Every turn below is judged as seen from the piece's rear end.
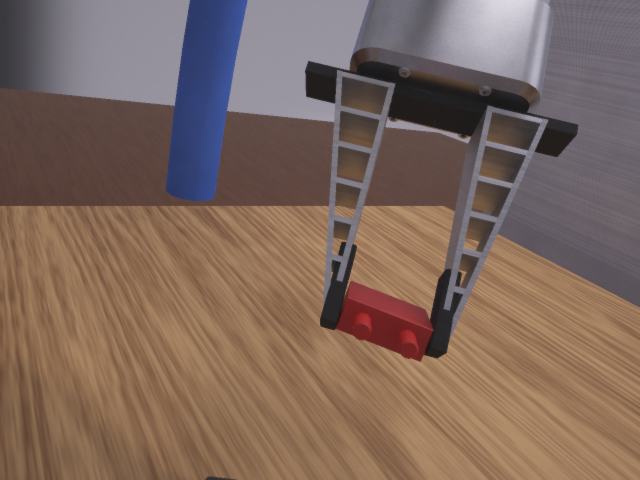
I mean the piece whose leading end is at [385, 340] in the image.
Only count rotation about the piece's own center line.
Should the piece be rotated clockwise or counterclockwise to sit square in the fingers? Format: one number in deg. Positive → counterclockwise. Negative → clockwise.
-7
